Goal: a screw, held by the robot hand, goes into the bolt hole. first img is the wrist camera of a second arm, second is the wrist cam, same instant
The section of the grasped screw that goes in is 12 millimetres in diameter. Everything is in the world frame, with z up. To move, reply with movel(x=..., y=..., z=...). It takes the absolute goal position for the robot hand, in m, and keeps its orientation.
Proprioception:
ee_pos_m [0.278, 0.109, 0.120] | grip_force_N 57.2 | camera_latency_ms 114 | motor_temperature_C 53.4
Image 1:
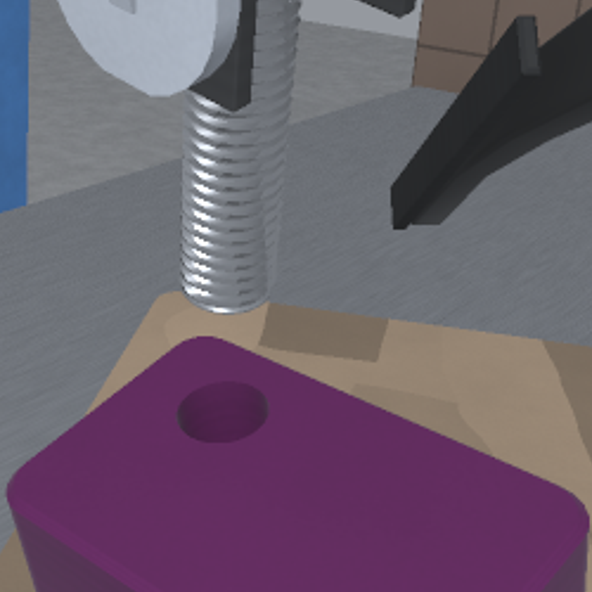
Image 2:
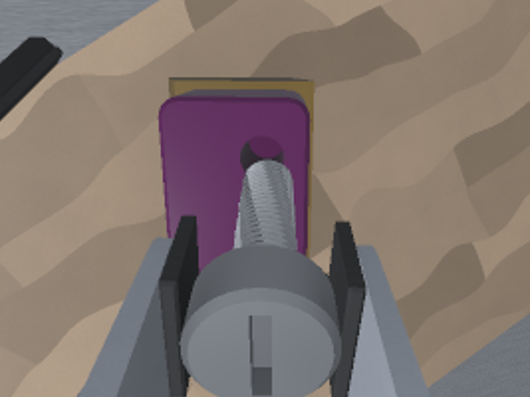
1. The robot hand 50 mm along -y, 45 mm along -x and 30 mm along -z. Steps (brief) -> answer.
Now at [0.278, 0.109, 0.120]
Move by [-0.045, -0.050, -0.030]
x: 0.278 - 0.045 = 0.233
y: 0.109 - 0.050 = 0.059
z: 0.120 - 0.030 = 0.090
So: movel(x=0.233, y=0.059, z=0.090)
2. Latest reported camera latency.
114 ms
